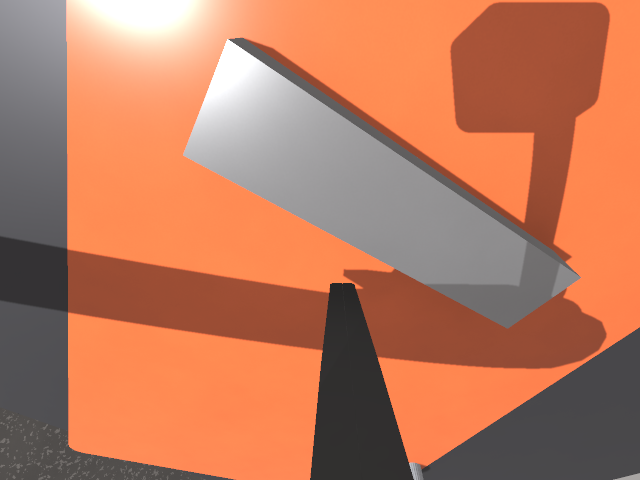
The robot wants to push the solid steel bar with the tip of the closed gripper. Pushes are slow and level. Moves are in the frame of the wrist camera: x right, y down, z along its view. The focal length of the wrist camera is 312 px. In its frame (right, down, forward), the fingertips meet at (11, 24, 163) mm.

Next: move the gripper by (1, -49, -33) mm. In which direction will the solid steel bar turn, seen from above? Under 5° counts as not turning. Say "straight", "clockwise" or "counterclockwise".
clockwise
